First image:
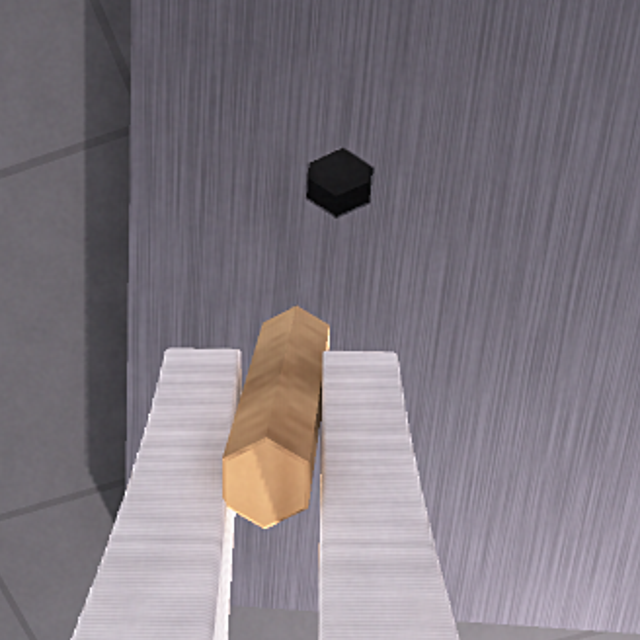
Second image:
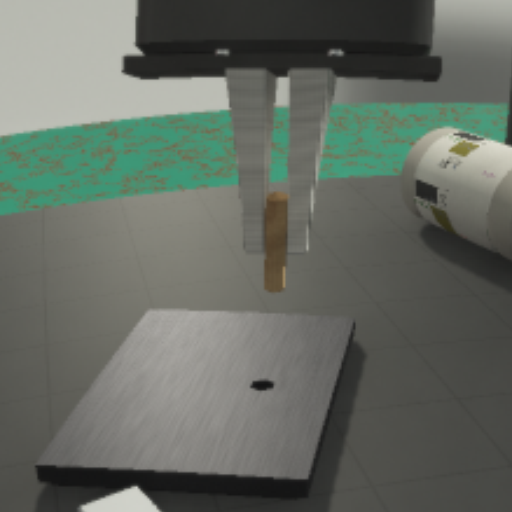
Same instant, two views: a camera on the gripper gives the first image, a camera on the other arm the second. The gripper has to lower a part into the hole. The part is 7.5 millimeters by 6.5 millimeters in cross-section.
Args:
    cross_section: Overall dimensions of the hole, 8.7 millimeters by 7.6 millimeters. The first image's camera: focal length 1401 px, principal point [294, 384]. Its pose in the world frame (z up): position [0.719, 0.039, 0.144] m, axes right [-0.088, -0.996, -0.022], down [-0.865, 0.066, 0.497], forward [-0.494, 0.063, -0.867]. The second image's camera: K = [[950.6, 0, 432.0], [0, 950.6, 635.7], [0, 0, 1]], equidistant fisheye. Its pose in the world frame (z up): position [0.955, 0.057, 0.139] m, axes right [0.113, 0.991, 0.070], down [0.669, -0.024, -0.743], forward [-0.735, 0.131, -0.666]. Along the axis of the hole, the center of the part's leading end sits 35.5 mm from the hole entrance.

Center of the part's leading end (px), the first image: [296, 341]
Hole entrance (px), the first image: [339, 183]
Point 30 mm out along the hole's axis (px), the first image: [341, 294]
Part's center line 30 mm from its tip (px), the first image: [269, 462]
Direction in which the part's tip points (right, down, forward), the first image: [0.07, -0.34, 0.94]
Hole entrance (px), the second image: [262, 385]
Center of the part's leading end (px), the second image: [274, 287]
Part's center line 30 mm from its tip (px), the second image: [277, 207]
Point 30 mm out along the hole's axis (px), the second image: [260, 305]
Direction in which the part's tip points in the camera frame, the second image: [-0.12, 0.62, 0.78]
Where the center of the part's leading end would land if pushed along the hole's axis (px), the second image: [275, 382]
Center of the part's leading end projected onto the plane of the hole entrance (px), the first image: [302, 201]
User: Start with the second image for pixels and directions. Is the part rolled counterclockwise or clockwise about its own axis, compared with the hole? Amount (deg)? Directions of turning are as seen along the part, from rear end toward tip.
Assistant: Counterclockwise, 3.6°
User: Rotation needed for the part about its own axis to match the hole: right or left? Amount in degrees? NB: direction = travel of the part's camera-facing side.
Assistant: Left, 3.6°
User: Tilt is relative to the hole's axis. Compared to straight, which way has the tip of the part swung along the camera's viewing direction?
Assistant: Away from the camera
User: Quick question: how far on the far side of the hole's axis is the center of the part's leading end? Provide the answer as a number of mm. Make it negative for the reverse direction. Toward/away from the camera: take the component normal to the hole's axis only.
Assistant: 1.8
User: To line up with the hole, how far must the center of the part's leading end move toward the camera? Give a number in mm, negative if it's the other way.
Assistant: 1.8
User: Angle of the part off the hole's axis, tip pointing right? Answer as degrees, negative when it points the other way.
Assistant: -1.4
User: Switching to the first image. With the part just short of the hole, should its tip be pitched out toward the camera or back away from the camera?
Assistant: Out toward the camera
